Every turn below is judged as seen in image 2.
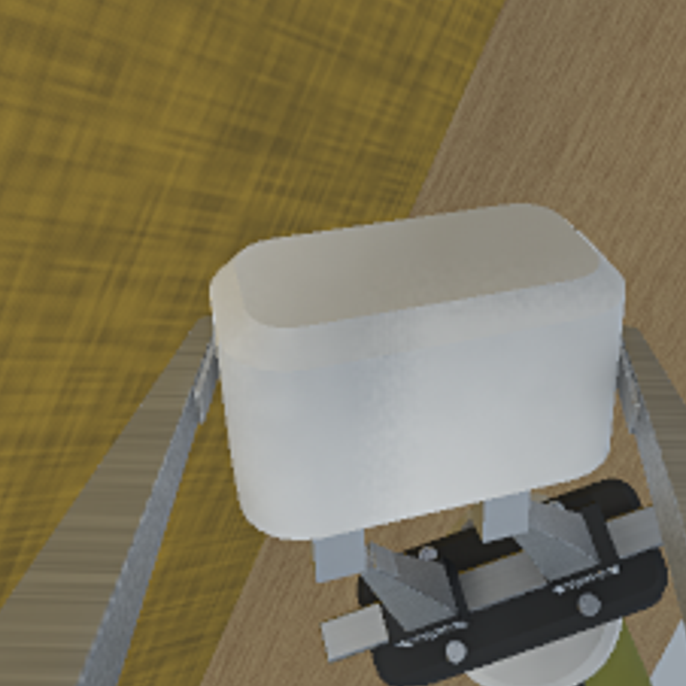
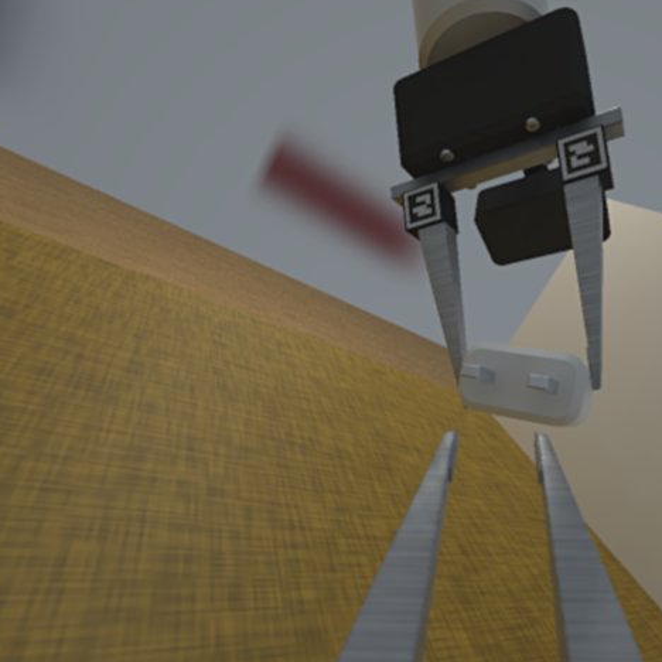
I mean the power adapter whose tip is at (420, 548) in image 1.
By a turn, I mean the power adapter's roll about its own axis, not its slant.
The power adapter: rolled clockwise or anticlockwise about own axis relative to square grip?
Clockwise

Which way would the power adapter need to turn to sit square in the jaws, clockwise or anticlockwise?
Anticlockwise
